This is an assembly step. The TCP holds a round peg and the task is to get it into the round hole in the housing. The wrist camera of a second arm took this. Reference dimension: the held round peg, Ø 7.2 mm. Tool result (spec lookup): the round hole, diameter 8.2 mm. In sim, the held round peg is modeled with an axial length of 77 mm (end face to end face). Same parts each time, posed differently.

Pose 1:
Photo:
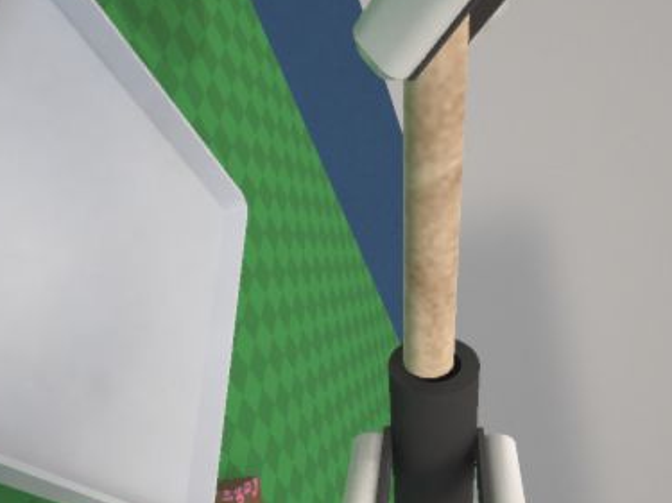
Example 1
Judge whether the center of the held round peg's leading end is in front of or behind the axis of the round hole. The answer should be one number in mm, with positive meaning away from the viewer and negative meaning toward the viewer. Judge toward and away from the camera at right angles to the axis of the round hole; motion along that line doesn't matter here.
-2.5

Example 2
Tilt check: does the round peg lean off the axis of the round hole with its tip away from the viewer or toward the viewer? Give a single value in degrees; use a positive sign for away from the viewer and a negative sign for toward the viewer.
-1.6

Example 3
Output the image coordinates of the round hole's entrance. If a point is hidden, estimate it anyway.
(433, 363)

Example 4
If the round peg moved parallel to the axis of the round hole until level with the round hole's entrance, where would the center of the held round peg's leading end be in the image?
(428, 374)

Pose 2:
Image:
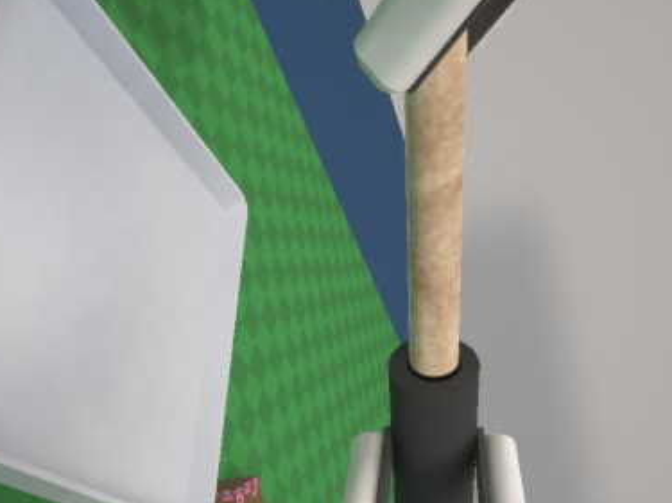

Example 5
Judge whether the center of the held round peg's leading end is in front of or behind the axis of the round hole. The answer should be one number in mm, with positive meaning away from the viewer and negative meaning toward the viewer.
0.0

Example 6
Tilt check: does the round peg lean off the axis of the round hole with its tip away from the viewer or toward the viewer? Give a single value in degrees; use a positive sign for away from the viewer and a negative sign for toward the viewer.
0.0

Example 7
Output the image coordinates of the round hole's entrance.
(433, 363)

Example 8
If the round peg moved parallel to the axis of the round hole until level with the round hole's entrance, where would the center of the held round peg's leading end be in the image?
(433, 363)

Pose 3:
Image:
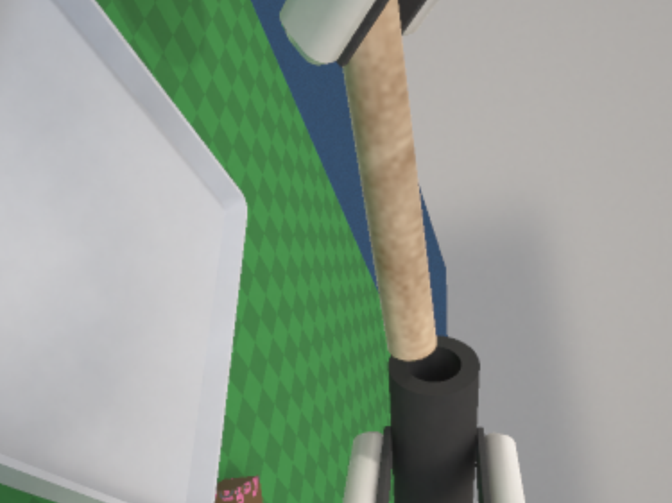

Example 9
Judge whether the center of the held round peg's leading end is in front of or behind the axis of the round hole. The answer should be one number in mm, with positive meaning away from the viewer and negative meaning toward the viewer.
-0.8

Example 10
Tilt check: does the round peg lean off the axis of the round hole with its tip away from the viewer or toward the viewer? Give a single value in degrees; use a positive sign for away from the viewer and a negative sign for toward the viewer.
-1.3

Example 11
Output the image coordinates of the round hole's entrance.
(433, 363)

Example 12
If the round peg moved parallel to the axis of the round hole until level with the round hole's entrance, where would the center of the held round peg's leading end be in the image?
(412, 367)

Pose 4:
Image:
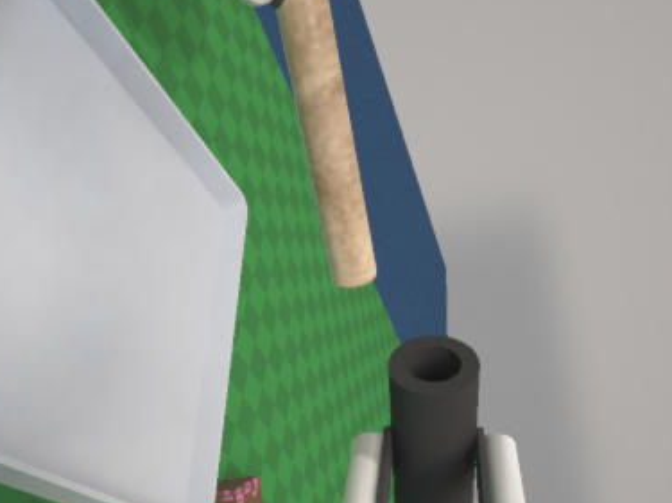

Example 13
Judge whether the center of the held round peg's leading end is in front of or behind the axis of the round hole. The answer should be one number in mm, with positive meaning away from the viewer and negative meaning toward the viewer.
12.9

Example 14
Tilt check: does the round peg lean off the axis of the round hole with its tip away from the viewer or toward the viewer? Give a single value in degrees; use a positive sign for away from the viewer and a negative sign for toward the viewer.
-8.5

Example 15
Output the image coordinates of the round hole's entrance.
(433, 363)

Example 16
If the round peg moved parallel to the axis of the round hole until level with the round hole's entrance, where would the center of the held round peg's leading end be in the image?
(357, 315)

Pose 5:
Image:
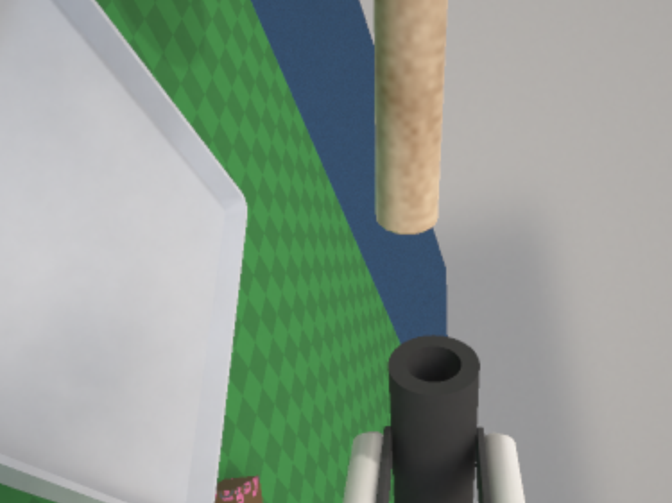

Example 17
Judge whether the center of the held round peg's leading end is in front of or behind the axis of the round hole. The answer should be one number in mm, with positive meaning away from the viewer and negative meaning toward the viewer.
-8.6

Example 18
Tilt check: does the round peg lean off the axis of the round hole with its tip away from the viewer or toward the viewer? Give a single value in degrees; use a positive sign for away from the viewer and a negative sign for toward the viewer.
1.4

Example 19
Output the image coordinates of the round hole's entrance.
(433, 363)

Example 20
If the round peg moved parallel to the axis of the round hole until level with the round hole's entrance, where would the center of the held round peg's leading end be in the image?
(410, 404)
